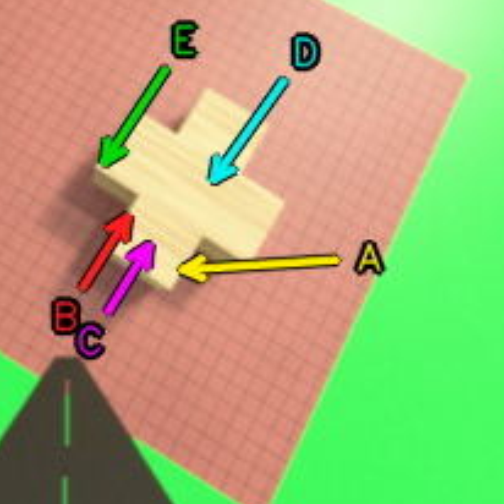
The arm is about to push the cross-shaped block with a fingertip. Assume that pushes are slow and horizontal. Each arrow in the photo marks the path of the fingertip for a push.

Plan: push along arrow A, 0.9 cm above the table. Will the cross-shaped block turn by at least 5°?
Yes.

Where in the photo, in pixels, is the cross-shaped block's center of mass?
(181, 191)

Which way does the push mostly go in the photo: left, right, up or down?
left
